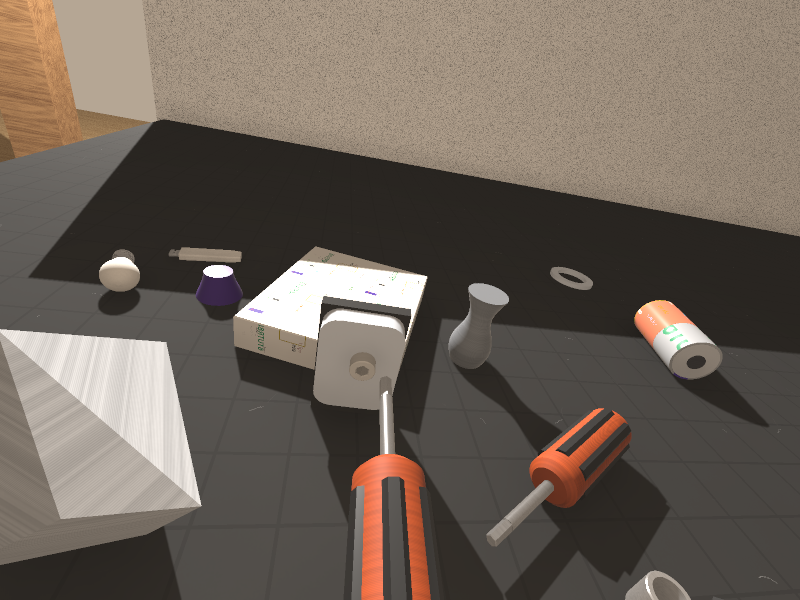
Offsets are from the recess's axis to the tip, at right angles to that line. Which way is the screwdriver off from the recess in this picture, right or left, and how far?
Right, 9.5 mm
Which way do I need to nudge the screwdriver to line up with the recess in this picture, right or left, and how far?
Left, 9.5 mm
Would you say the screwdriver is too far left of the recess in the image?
No
